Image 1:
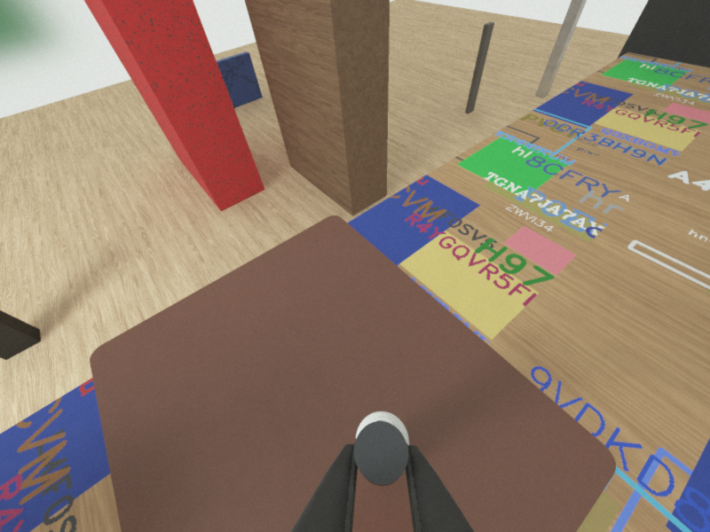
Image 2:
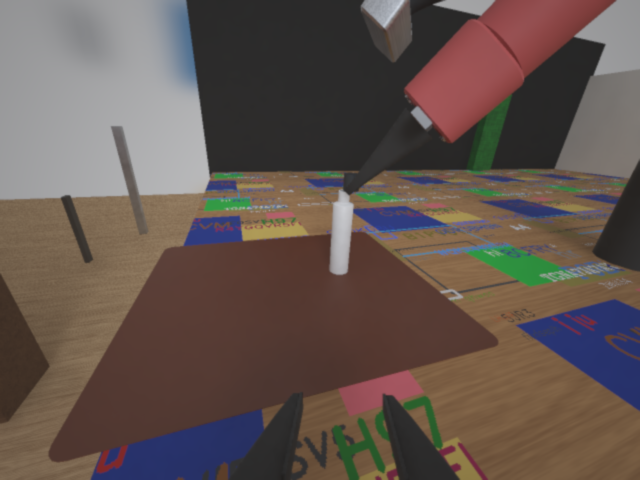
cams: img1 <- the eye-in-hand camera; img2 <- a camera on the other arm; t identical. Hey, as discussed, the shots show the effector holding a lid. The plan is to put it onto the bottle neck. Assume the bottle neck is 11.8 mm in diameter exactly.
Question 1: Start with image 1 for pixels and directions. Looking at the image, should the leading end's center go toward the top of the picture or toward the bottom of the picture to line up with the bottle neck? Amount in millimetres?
Up, 7.1 mm

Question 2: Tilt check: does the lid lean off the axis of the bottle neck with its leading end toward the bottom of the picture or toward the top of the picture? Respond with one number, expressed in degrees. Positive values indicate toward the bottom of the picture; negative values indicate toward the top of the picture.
0.0

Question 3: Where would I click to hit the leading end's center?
(381, 456)

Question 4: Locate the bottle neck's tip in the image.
(382, 434)

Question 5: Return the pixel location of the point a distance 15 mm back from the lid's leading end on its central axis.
(380, 451)

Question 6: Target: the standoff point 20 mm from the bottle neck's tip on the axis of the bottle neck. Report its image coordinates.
(382, 423)

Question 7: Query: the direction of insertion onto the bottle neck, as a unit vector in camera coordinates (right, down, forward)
[0.07, 0.61, 0.79]

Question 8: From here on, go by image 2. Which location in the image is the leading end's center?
(350, 190)

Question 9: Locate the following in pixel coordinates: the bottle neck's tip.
(344, 190)

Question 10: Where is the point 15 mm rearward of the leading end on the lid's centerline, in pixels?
(352, 175)

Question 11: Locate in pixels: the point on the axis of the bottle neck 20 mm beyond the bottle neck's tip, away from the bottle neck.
(345, 171)

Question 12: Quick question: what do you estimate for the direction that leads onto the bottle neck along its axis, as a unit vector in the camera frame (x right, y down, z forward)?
[-0.04, 0.92, 0.39]

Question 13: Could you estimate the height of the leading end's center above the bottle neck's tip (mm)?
1.2 mm

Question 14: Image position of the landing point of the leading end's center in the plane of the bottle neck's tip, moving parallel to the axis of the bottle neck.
(350, 191)

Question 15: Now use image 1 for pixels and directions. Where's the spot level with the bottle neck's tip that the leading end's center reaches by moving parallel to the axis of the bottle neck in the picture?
(381, 457)
